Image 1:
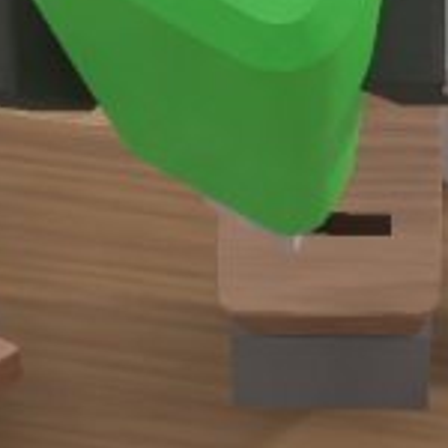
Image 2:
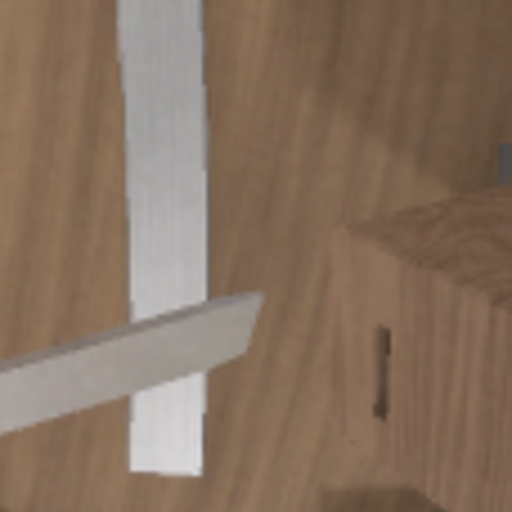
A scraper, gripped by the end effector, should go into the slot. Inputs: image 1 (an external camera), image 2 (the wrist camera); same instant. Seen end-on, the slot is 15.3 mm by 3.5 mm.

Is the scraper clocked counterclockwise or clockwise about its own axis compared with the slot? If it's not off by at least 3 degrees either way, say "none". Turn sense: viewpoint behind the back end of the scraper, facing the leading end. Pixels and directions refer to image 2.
Clockwise
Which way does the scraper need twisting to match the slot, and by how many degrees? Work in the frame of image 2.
Counterclockwise, 28°
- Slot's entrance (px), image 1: (341, 224)
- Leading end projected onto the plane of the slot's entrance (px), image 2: (367, 290)
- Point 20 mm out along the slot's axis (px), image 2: (276, 405)
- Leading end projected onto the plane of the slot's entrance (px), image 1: (264, 249)
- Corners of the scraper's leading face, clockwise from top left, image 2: (260, 290), (263, 295), (245, 352), (242, 348)
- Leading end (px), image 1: (256, 230)
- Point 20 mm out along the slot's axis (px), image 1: (340, 204)
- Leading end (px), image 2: (253, 322)
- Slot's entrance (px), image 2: (381, 373)
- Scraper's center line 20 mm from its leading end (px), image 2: (134, 358)
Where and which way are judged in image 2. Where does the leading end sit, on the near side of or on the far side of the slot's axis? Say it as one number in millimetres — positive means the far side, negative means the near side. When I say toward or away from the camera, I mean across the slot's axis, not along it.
-2.2
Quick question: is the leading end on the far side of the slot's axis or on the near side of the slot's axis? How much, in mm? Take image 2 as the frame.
2.2 mm to the near side
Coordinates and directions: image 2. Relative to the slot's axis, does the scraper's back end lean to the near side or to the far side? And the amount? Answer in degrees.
1 degree to the far side
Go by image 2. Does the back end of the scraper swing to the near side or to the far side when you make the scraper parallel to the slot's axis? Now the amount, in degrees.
1 degree to the near side
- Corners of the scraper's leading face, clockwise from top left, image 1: (219, 206), (296, 249), (293, 254), (216, 212)
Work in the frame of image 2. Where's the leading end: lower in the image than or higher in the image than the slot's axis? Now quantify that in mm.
12.4 mm higher
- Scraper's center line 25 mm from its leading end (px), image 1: (250, 204)
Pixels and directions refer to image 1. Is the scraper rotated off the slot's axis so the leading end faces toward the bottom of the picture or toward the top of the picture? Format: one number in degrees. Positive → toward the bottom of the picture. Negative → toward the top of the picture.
0
